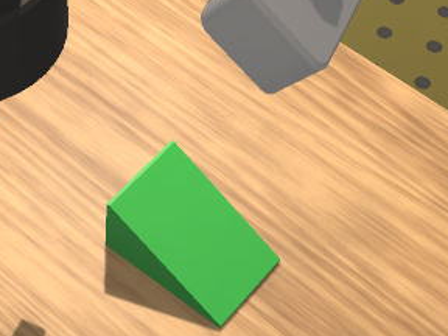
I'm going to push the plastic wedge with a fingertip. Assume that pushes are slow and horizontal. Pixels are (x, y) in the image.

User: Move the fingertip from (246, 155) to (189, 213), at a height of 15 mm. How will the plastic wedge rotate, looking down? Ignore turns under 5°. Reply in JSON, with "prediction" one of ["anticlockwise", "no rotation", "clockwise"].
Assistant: {"prediction": "no rotation"}
